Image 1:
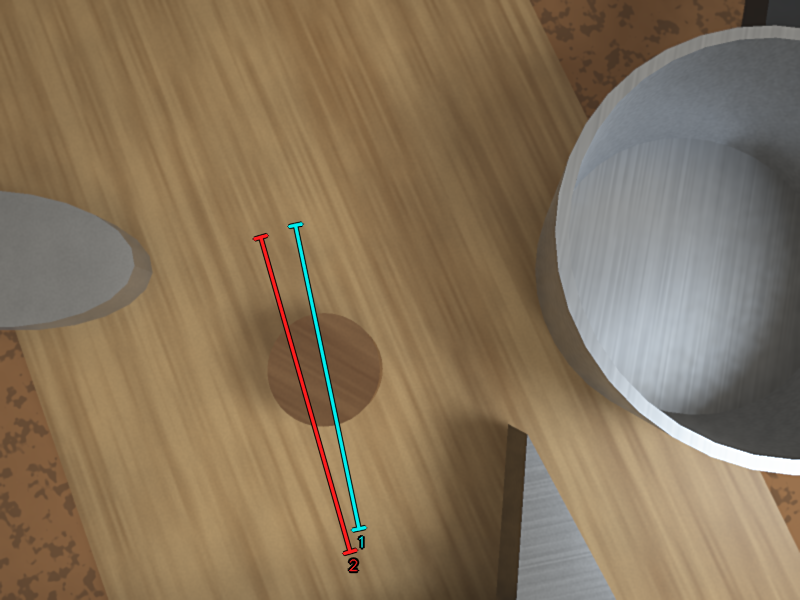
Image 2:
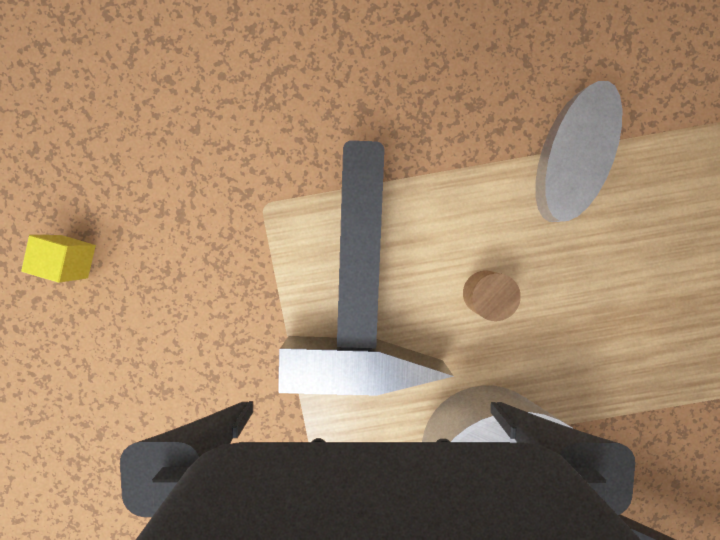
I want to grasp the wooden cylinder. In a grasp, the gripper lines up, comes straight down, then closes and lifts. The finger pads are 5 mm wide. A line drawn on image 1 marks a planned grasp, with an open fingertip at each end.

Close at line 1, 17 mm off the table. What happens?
It's held firmly, and lifts cleanly.
